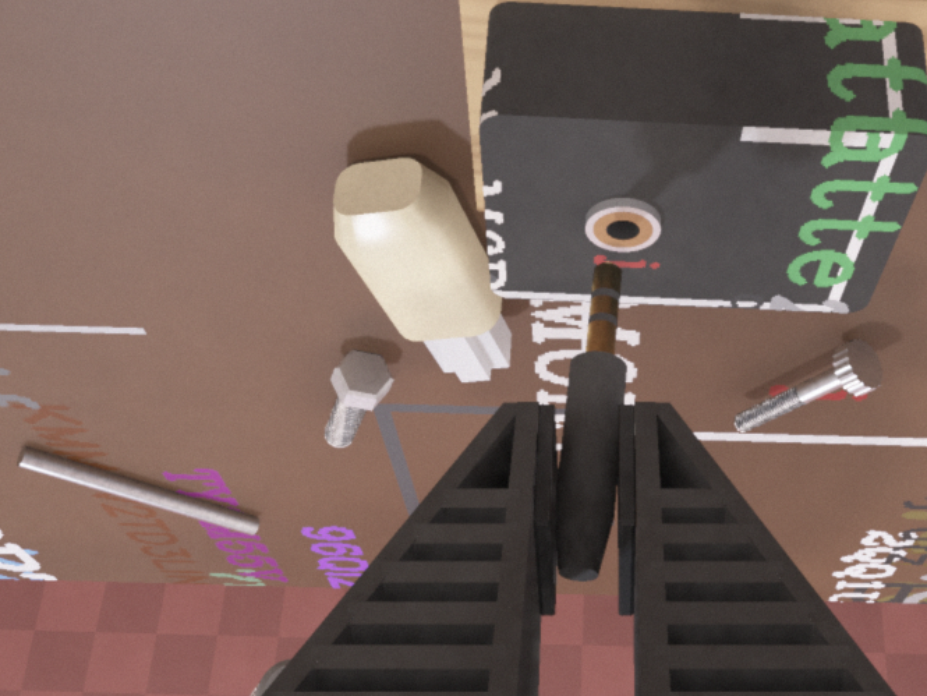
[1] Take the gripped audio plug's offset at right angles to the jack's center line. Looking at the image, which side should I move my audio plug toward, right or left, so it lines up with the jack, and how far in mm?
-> Right, 2 mm
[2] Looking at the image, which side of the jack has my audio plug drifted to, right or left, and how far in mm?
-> Left, 2 mm
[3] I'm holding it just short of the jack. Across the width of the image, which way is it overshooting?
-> To the left.
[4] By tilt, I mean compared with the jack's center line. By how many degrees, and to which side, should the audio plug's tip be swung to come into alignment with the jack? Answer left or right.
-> 3 degrees, left
